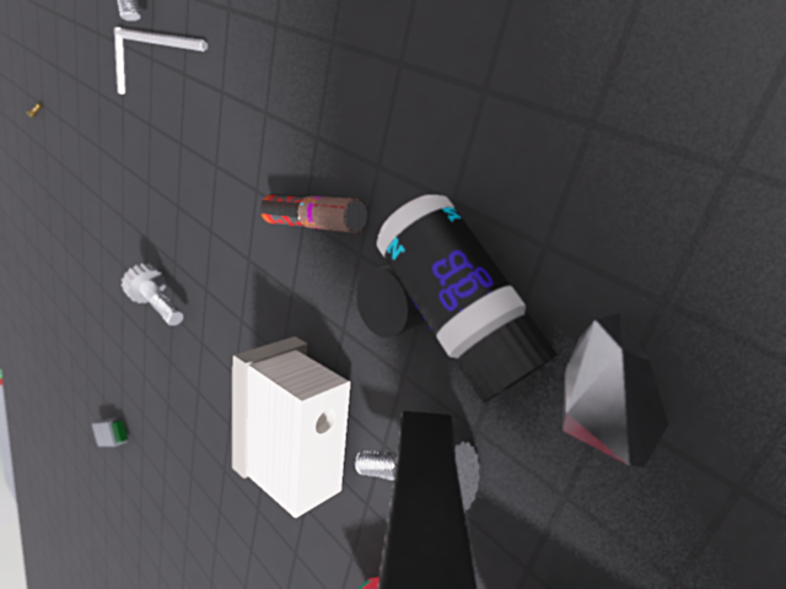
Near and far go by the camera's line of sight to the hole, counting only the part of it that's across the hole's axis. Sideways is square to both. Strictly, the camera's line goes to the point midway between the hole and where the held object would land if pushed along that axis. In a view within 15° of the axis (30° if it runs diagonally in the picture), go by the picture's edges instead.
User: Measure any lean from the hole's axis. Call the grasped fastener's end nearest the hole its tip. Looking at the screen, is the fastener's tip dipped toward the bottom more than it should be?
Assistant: Yes
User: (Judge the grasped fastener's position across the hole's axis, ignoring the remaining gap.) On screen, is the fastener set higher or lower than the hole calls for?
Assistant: lower
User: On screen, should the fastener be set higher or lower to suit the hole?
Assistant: higher
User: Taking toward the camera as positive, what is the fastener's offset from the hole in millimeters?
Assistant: -3.9 mm
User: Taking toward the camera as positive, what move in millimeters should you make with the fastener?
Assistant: 3.9 mm
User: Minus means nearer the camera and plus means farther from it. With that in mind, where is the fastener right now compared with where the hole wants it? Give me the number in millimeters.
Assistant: +3.9 mm
